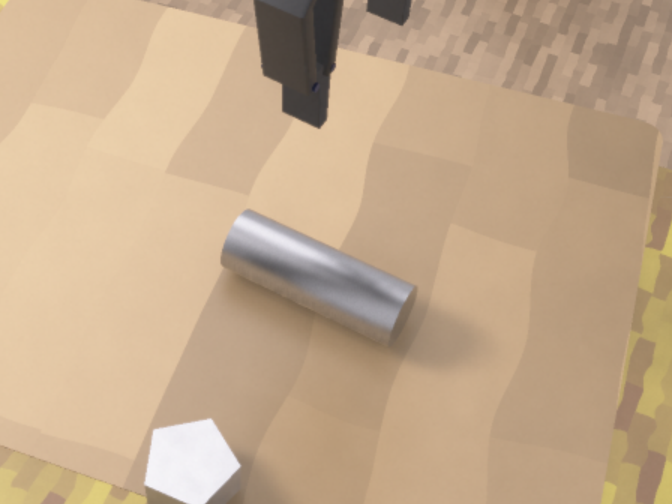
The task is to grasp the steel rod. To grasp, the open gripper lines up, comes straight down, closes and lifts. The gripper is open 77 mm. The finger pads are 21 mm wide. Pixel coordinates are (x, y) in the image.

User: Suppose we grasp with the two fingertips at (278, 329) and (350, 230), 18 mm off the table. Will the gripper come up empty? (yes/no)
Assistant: no
